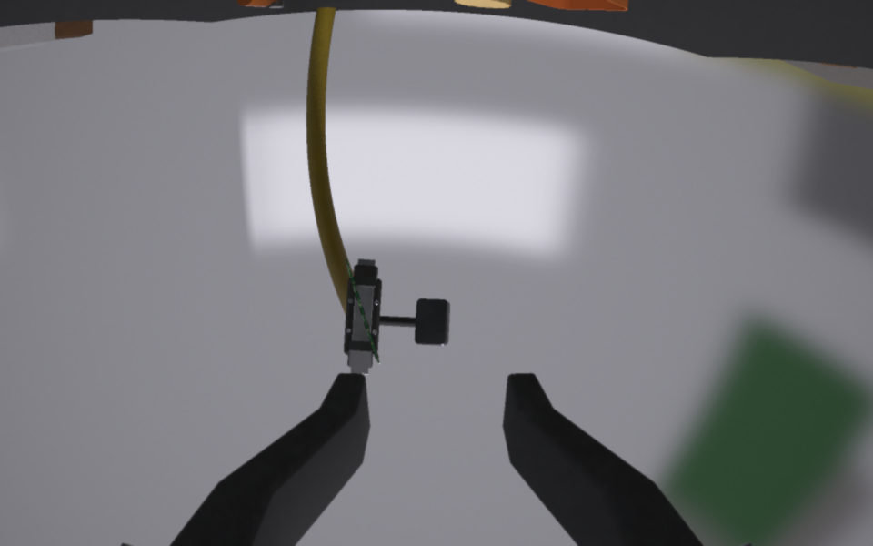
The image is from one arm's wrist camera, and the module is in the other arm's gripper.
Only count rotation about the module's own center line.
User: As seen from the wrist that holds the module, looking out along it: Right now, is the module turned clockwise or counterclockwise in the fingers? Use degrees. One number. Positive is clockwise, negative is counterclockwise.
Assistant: 21
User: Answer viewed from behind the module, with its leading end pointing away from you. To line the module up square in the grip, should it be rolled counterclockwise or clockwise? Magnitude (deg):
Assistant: Counterclockwise, 21°
